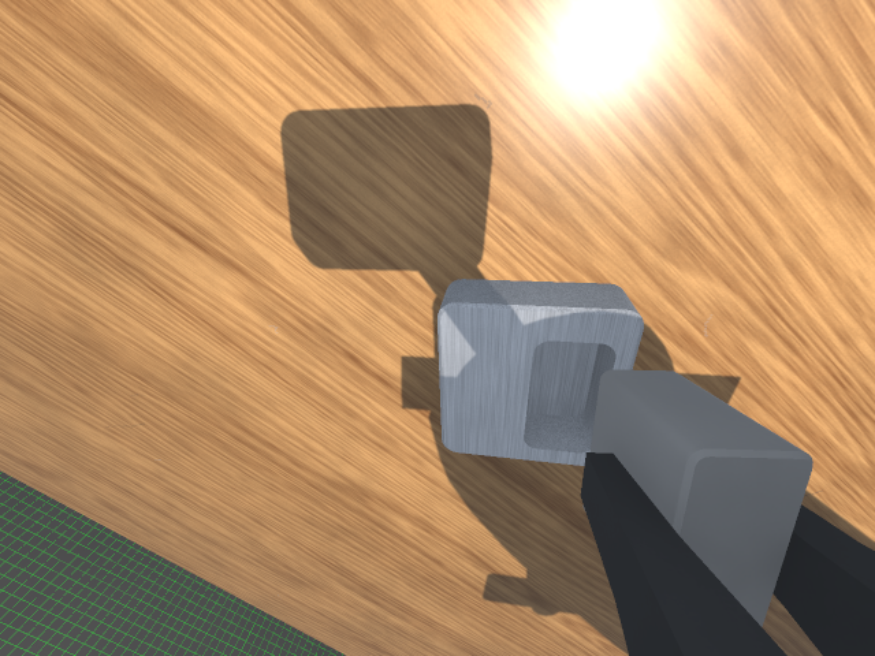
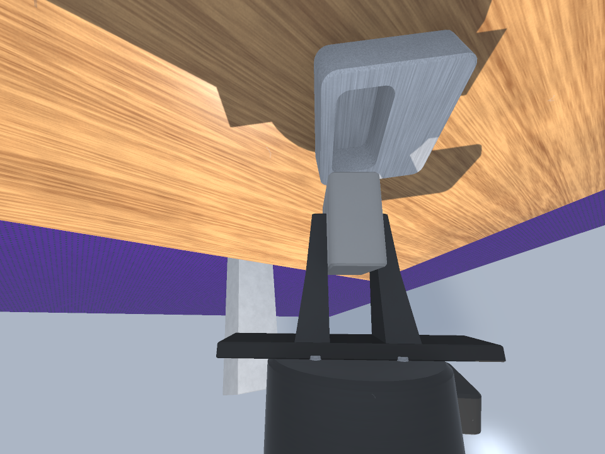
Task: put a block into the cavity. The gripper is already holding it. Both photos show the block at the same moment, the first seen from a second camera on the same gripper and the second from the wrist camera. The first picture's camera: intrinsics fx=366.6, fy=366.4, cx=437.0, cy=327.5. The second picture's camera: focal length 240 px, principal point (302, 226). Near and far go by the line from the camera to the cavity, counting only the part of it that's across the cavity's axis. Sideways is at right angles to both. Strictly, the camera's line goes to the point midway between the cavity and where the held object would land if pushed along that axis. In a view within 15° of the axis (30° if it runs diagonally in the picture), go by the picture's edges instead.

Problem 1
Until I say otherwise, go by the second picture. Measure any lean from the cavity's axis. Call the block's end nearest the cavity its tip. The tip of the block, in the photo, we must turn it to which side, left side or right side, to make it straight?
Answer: left
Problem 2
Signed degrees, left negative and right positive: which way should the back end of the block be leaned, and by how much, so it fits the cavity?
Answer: +13°
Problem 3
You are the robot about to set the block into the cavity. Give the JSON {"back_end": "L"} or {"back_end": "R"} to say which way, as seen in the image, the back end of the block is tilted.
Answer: {"back_end": "L"}
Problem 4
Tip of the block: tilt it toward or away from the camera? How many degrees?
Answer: Away, 11°
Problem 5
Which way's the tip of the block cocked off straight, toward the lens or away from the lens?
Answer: Toward
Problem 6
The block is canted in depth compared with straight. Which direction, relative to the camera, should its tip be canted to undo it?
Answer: Away from the camera
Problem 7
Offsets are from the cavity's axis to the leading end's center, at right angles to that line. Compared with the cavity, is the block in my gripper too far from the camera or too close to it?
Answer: It's too far from the camera.
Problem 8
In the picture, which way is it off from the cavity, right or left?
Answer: left
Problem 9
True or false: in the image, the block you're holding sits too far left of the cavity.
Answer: True
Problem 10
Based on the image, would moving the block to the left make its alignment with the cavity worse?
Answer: Yes
